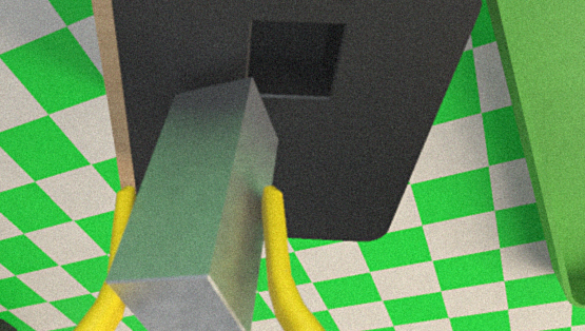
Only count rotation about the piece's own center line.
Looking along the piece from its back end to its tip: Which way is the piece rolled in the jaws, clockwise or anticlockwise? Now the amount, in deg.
23° anticlockwise
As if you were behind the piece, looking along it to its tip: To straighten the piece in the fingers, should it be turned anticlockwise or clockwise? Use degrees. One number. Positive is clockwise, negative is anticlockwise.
23
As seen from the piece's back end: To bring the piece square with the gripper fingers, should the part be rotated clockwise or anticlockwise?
clockwise
